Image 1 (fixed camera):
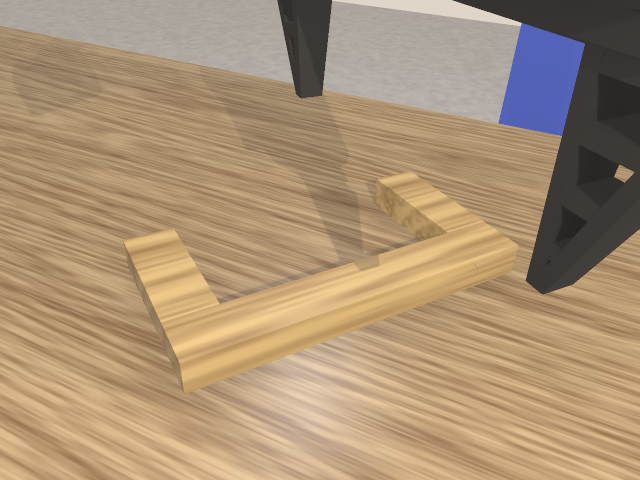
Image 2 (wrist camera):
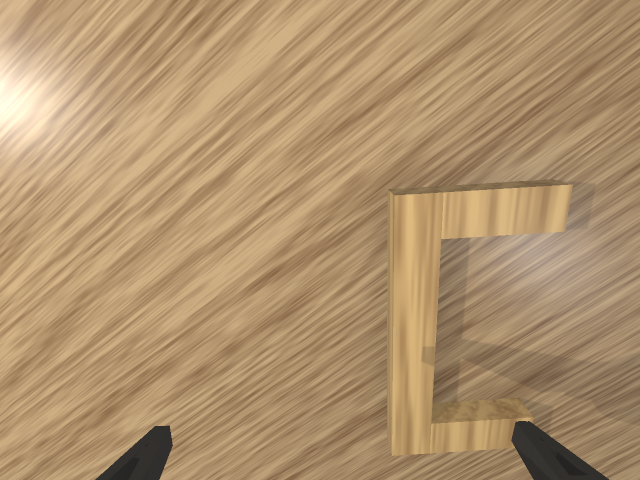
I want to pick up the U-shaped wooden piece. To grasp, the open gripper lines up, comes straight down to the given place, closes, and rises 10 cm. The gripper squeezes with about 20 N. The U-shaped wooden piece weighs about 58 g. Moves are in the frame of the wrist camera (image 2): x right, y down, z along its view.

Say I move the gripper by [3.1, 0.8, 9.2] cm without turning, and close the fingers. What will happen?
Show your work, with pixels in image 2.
Open fingertips: [296, 359] and [480, 357]
Their height above the table: 0.9 cm
Way in: clear.
The fingers overlap it by 0.7 cm from their tips.
Width at the pads: 2.2 cm
Once gripped, the pads press on it head-on.
Weight: about 58 g
Center of mass: [442, 331], 2.4 cm horizontally from the middle of where it's gripped
The pads can hold that.
Answer: It's held firmly, and lifts cleanly.
